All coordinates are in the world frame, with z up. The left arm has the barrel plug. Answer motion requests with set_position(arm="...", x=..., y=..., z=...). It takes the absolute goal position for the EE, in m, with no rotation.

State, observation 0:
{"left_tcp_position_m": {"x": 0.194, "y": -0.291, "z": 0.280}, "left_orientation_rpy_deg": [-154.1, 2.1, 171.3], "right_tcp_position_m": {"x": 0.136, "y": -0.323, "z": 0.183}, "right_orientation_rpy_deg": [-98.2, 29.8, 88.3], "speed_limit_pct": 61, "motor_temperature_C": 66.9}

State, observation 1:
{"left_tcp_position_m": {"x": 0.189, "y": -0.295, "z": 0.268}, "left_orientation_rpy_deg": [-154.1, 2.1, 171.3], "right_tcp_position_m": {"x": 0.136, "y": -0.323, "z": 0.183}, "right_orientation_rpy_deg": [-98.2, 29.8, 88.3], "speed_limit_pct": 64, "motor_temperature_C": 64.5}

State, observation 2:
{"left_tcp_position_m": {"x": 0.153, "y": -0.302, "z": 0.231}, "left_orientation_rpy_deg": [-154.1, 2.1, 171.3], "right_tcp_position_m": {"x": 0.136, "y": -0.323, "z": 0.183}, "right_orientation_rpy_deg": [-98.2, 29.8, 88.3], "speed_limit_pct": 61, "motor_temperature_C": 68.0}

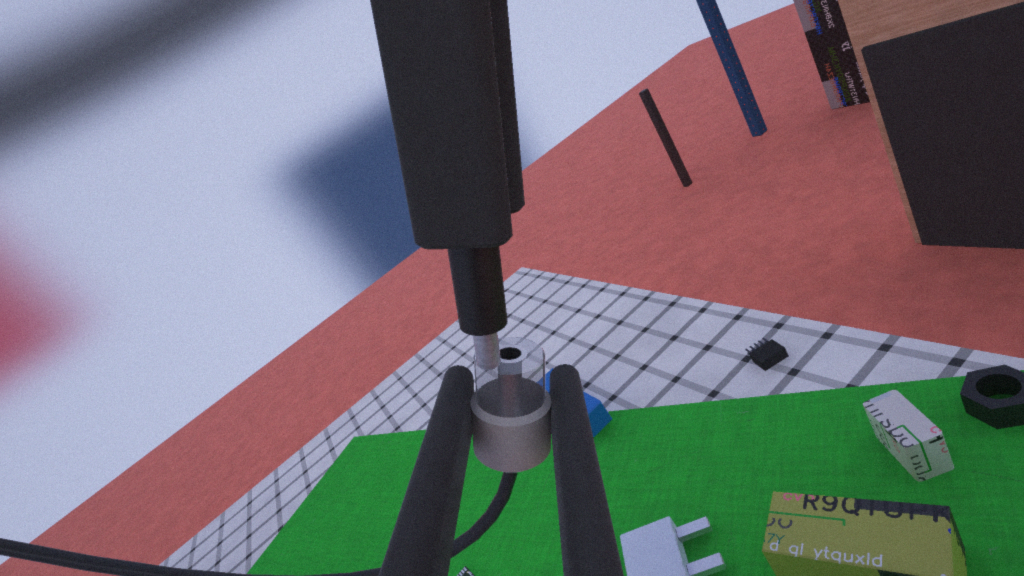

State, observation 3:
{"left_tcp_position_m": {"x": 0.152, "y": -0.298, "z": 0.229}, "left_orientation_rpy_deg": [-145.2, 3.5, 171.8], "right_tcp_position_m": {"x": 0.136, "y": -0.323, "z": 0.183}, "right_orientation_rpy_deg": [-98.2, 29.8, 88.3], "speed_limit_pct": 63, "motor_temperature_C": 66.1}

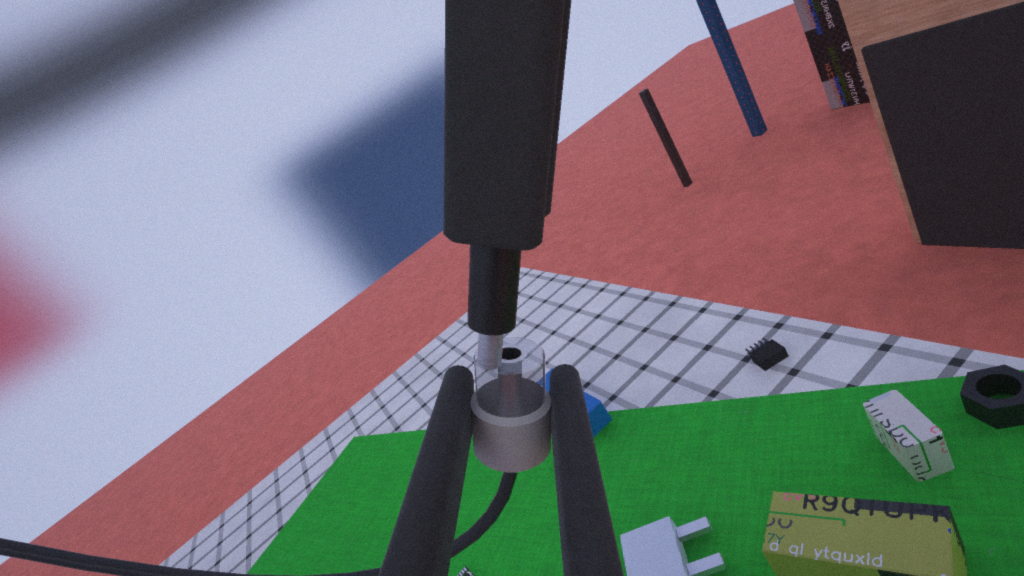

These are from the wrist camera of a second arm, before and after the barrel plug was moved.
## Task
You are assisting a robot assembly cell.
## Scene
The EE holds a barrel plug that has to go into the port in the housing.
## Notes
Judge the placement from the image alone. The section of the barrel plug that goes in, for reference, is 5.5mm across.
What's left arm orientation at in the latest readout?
[-145.2, 3.5, 171.8]
